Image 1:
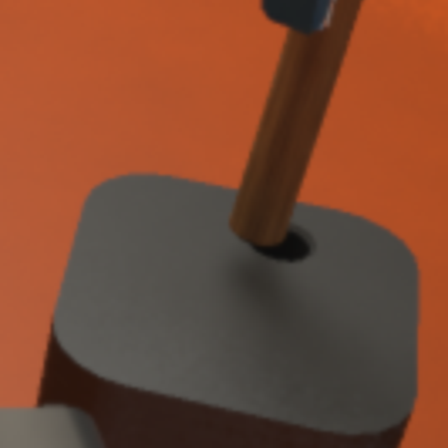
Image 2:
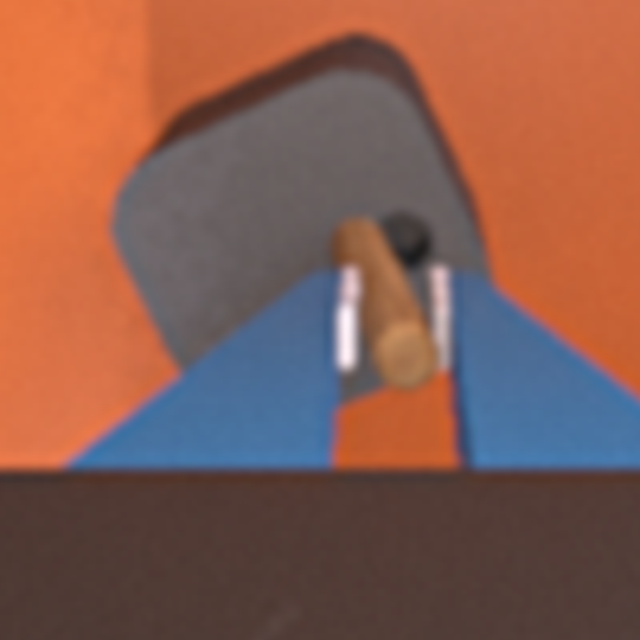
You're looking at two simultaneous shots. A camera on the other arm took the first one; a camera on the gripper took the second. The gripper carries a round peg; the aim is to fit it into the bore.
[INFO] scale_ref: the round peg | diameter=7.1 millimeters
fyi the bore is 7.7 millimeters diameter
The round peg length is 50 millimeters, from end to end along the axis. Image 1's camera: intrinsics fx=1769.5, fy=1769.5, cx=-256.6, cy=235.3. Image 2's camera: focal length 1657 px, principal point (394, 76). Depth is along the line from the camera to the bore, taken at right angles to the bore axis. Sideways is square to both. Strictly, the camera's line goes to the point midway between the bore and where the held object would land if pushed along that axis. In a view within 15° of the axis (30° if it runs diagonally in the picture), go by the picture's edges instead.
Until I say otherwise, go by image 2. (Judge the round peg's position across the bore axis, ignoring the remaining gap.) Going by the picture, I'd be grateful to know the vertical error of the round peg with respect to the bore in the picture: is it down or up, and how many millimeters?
Up, 1.1 mm
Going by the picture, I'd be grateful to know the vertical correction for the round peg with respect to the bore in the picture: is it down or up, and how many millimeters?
Down, 1.1 mm
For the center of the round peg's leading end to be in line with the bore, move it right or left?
Right
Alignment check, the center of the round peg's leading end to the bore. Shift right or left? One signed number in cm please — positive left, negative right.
-0.62
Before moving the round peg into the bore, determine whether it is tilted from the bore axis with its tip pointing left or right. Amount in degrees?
Left, 8°
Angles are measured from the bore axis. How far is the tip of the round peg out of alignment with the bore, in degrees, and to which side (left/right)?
8 degrees, left
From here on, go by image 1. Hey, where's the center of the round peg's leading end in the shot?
(254, 235)
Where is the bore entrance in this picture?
(280, 240)
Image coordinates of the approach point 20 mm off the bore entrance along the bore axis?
(317, 109)
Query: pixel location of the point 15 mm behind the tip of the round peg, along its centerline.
(288, 129)
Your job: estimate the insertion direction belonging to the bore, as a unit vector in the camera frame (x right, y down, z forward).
[-0.04, 0.80, 0.60]
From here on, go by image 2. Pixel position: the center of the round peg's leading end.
(355, 243)
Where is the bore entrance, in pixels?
(401, 244)
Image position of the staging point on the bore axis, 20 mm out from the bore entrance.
(402, 285)
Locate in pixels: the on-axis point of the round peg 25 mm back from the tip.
(378, 293)
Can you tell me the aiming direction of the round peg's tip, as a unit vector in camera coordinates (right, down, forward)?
[-0.13, -0.14, 0.98]
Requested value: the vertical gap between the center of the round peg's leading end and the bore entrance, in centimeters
0.35 cm
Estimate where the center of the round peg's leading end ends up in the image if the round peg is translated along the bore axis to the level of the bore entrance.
(355, 236)
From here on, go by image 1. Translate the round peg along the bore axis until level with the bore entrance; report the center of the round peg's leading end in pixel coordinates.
(248, 257)
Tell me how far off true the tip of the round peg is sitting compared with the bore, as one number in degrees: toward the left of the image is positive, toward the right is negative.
2°
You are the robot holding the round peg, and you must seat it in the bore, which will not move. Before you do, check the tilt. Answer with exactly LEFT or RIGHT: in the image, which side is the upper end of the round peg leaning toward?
RIGHT
